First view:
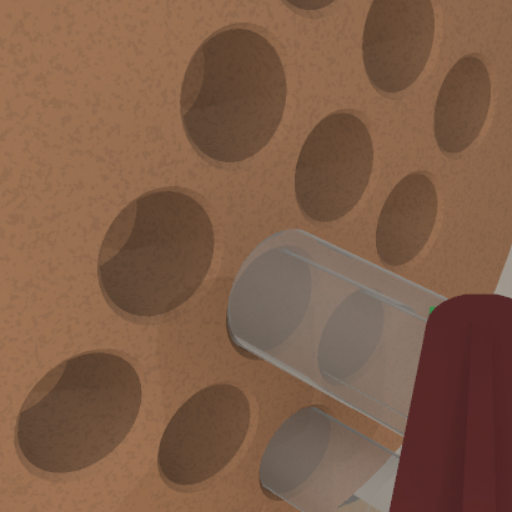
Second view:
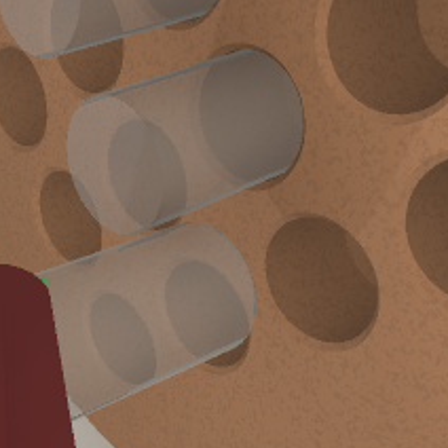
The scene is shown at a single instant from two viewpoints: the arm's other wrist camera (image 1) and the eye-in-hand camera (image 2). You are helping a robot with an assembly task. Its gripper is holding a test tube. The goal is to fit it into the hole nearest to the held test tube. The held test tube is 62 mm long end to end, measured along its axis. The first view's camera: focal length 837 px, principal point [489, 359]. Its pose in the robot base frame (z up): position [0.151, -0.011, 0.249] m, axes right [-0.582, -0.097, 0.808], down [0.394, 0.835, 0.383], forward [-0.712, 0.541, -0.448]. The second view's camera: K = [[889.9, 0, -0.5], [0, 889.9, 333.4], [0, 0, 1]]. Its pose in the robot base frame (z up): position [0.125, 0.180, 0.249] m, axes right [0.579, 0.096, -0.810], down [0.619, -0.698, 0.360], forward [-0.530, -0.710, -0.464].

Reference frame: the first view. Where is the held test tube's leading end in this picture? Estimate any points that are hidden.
[275, 288]
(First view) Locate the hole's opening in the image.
[165, 257]
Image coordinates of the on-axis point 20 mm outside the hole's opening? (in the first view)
[232, 292]
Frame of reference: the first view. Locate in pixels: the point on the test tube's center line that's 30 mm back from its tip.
[393, 349]
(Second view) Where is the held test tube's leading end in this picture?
[207, 285]
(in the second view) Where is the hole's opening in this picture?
[313, 283]
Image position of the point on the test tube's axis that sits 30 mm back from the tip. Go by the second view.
[84, 334]
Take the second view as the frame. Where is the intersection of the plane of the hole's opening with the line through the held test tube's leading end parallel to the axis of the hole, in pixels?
[282, 249]
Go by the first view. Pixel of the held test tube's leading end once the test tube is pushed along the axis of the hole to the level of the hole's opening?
[203, 252]
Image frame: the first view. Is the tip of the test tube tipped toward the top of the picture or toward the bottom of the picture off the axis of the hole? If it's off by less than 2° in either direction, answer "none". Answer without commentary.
none
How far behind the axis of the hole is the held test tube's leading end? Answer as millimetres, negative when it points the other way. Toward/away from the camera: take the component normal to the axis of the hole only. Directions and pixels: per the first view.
8.1
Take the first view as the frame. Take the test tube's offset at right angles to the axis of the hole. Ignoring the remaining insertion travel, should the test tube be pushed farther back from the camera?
No.
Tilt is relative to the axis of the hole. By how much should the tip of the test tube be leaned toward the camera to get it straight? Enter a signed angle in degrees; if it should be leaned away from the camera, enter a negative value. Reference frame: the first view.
-3°
